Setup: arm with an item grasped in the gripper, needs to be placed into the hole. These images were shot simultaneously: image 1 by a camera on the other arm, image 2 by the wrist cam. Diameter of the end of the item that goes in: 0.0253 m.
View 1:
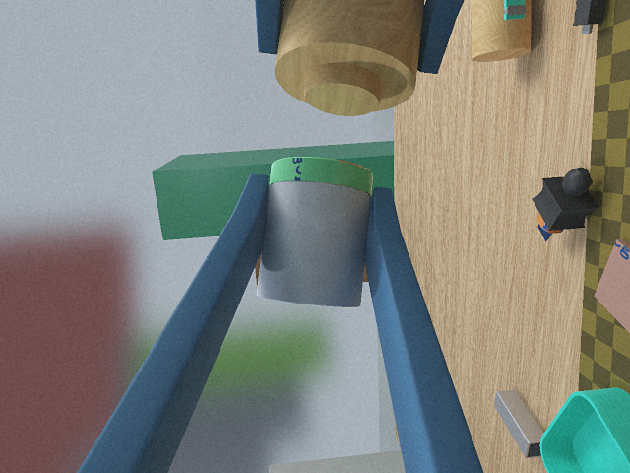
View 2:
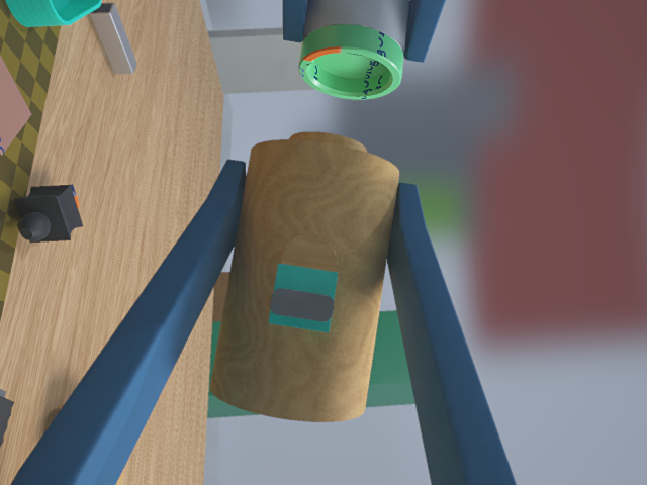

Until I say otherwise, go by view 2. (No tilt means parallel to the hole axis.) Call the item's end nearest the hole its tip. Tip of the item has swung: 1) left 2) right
2
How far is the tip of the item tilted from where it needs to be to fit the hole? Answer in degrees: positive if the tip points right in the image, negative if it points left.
+1.6°
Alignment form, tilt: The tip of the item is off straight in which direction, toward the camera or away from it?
The tip is off straight by 3.0° toward the camera.
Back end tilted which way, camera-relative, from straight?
Away from the camera.
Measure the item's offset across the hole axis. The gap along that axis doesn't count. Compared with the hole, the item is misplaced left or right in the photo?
Left
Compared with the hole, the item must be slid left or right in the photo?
Right
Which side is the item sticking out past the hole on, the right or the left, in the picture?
left
